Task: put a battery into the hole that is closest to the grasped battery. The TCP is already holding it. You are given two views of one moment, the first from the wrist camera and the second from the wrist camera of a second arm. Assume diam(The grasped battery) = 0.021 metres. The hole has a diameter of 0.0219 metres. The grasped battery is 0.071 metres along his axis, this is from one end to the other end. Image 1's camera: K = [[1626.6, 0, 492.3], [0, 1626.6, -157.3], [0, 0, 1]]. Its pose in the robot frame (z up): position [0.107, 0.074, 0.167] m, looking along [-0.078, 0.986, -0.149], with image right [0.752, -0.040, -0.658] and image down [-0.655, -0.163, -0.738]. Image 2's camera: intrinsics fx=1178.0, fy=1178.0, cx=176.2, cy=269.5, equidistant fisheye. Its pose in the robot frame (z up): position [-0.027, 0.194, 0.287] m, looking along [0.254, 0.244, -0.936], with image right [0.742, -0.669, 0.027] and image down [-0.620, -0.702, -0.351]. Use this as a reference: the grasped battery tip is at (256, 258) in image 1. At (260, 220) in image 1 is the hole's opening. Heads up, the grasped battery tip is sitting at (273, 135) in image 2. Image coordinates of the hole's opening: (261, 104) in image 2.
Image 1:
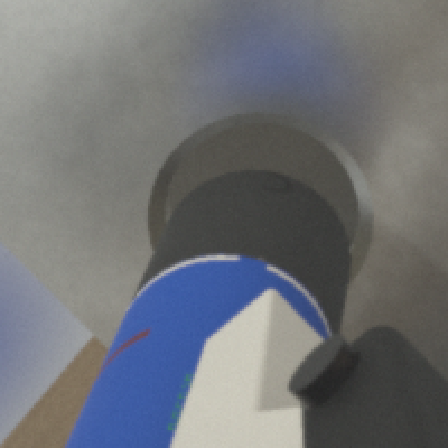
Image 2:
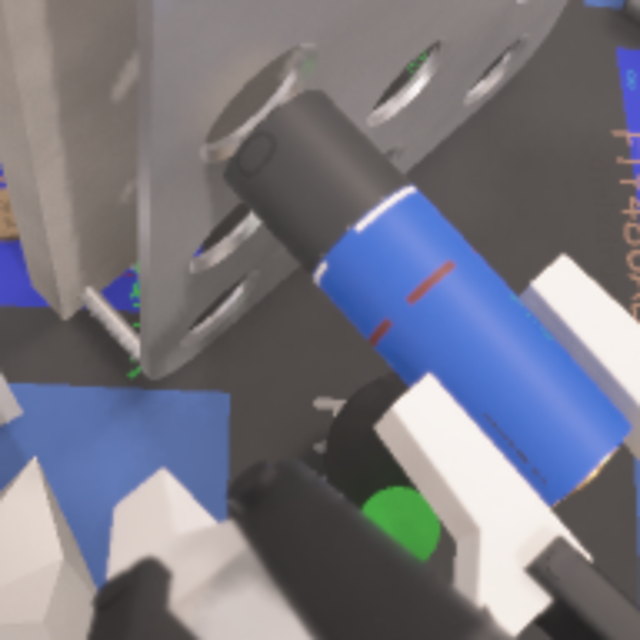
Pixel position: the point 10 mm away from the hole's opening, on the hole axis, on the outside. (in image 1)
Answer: (251, 257)

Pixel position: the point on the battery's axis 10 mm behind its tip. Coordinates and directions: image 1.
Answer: (242, 301)

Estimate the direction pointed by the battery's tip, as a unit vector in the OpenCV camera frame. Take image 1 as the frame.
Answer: [-0.01, -0.19, 0.98]

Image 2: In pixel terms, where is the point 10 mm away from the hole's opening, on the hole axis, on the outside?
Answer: (306, 147)

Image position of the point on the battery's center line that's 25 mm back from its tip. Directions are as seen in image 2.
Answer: (381, 252)

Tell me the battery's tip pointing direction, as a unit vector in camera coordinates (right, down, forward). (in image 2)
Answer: [-0.64, -0.73, 0.26]

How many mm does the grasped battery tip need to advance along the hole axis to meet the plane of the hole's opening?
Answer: 5 mm

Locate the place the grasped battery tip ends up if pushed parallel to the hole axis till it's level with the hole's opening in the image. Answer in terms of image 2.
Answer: (252, 115)

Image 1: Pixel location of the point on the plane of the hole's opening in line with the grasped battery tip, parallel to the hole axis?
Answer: (260, 241)

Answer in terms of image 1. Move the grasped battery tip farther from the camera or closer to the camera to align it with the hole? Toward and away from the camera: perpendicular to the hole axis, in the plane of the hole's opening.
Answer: closer

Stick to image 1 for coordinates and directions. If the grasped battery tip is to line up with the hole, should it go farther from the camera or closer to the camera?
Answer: closer
